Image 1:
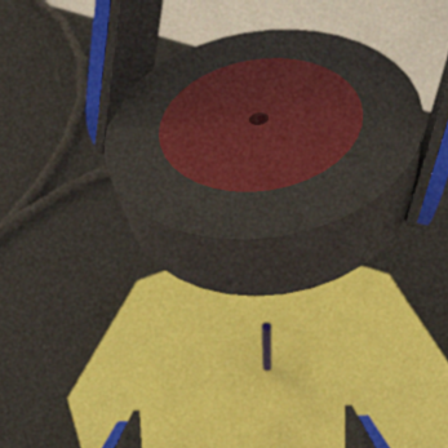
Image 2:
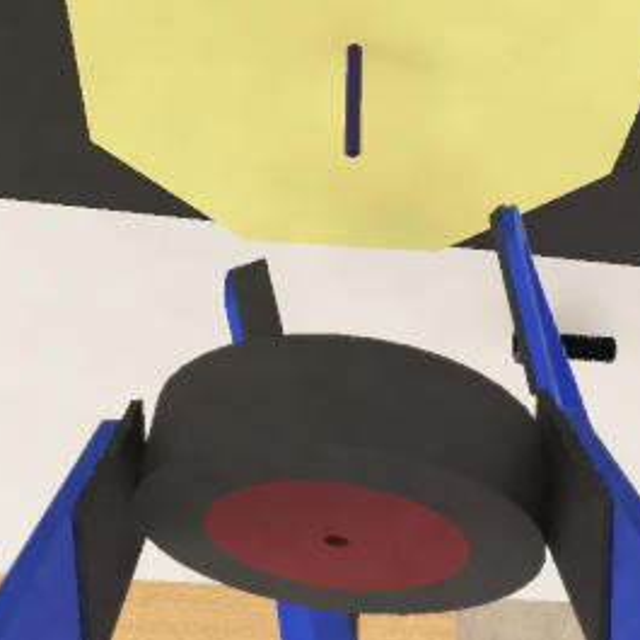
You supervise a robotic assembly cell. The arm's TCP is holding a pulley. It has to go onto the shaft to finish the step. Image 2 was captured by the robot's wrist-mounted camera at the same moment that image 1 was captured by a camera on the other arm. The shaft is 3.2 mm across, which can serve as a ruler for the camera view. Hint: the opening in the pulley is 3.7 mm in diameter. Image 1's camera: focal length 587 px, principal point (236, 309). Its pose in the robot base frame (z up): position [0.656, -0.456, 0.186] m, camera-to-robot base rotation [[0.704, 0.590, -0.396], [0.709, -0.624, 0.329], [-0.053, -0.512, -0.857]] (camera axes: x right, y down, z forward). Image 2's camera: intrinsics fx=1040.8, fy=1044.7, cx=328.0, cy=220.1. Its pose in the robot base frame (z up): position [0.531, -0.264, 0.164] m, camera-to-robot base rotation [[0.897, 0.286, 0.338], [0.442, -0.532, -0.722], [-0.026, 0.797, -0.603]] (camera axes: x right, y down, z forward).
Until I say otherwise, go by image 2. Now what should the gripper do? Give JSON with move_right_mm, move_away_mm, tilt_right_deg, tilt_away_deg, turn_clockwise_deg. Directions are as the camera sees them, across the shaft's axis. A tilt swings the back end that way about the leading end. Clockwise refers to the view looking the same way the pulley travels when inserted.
{"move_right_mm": -0.1, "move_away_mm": 1.5, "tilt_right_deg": 5, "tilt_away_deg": 2, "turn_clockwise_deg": 0}

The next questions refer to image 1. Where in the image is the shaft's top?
(266, 326)

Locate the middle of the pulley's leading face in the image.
(266, 183)

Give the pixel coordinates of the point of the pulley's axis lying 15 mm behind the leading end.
(259, 124)

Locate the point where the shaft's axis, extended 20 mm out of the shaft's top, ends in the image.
(265, 288)

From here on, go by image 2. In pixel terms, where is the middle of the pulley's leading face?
(348, 437)

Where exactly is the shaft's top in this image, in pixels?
(352, 153)

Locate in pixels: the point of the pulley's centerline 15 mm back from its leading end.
(336, 532)

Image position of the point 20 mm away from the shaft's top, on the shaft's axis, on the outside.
(351, 240)

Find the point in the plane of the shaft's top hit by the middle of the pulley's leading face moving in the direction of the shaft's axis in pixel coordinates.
(352, 148)

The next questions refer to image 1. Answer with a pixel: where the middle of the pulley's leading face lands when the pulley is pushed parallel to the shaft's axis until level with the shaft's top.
(268, 321)
